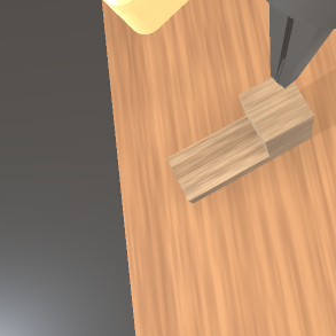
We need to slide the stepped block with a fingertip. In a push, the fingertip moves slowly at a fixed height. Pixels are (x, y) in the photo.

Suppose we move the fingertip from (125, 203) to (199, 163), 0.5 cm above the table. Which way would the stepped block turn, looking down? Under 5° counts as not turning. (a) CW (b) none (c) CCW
b
